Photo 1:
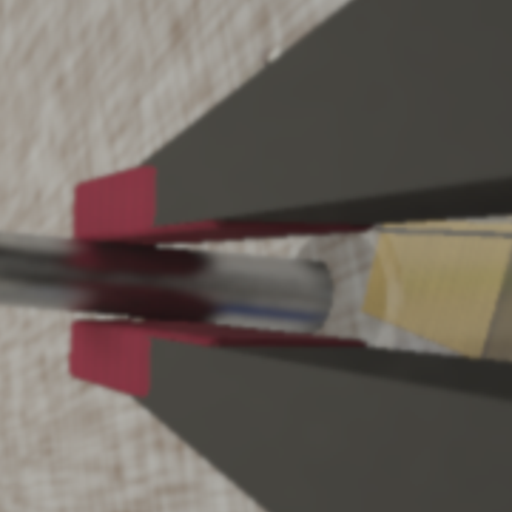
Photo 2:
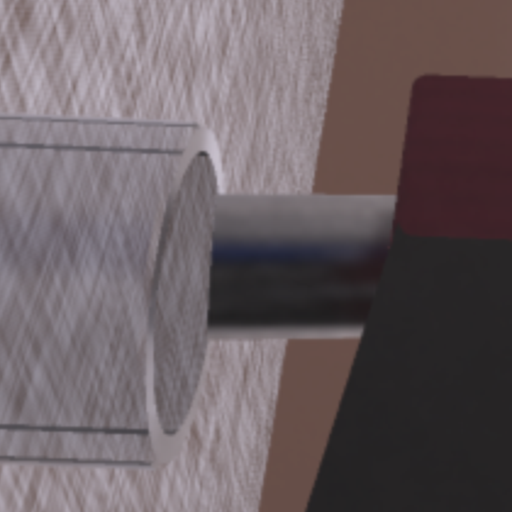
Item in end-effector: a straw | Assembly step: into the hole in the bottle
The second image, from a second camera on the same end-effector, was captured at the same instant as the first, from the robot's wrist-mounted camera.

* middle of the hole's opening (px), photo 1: (332, 297)
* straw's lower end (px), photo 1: (312, 297)
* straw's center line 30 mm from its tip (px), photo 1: (80, 275)
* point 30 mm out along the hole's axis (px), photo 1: (108, 294)
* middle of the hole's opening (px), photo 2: (189, 288)
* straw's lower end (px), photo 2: (212, 265)
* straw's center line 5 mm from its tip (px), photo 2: (286, 265)
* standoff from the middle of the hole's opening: 1 mm
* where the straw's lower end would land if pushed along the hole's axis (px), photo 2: (198, 265)
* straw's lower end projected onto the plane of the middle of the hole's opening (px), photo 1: (319, 297)

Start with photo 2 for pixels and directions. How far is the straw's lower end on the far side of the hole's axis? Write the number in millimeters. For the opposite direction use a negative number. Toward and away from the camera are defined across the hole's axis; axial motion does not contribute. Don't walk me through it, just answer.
2

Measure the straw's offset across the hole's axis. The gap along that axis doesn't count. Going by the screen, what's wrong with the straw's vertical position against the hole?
It's high

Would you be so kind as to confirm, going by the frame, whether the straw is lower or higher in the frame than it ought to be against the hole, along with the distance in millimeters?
Higher, 2 mm

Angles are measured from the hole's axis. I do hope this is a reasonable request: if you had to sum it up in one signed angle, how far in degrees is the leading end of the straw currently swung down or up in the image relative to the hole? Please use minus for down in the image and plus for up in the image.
-3°

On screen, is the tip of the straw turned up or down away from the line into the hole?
down

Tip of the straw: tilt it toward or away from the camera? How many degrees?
Away, 10°

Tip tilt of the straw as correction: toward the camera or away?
As correction, the tip should be tilted 10° away from the camera.

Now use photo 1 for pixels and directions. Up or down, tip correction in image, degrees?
Up 4°

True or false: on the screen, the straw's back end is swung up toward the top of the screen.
True
